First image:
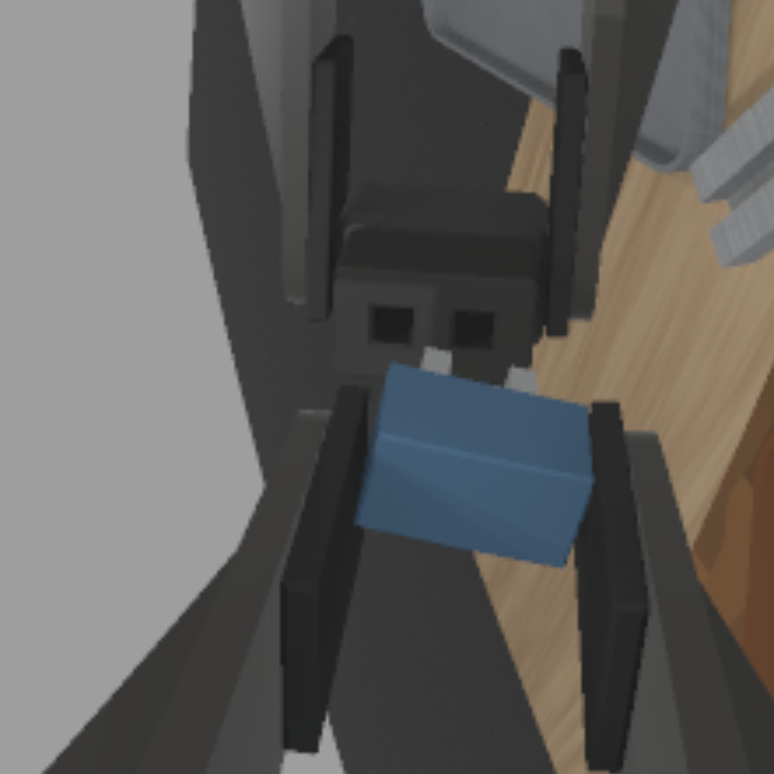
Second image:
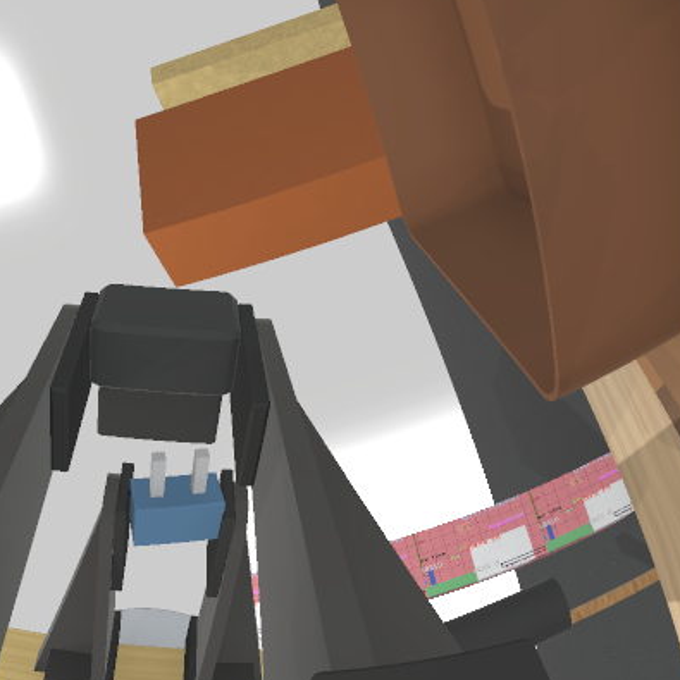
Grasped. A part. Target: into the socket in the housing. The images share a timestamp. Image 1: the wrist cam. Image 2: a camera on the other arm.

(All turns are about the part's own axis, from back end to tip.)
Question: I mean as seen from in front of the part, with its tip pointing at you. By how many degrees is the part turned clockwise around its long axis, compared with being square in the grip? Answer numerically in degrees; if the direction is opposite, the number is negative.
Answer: -11
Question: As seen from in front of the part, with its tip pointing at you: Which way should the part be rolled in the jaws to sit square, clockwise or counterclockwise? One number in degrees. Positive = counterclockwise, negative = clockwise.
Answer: -11
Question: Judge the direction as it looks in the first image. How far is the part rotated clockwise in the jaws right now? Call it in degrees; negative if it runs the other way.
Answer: 11
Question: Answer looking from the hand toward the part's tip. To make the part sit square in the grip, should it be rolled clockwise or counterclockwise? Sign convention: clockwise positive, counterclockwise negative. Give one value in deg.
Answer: -11
